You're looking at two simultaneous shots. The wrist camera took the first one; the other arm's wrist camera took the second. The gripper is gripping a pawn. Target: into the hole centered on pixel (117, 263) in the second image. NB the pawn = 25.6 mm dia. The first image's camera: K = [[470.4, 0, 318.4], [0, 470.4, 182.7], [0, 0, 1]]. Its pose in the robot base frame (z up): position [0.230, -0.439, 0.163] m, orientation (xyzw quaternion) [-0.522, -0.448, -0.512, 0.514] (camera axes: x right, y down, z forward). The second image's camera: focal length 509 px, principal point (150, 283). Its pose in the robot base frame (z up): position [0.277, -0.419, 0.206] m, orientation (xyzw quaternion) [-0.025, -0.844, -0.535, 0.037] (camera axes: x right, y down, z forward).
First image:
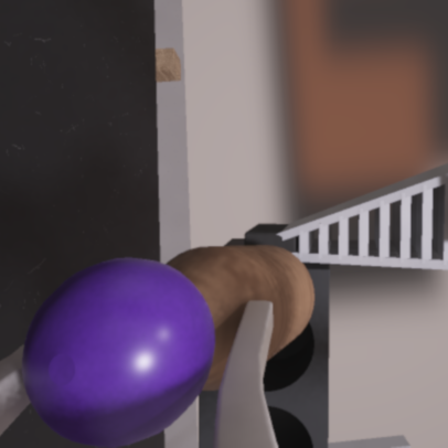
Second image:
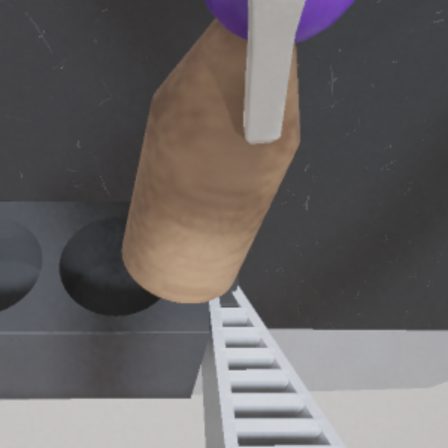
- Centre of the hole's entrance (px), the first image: (265, 343)
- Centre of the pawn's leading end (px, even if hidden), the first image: (265, 295)
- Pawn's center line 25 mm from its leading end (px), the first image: (228, 309)
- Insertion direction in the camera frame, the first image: [0.01, -0.05, 1.00]
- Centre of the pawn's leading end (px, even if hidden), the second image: (179, 258)
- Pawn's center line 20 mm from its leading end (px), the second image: (203, 187)
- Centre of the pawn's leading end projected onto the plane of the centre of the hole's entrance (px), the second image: (178, 265)
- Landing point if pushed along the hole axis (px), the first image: (267, 292)
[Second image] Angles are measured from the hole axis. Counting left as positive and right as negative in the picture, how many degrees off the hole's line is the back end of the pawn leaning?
-9°
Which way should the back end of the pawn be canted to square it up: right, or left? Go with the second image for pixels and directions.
It should be canted left.
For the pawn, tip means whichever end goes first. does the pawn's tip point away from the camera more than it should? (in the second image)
no
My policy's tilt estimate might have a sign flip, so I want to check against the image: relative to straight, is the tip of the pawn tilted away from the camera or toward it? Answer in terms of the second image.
The tip is tilted toward the camera.
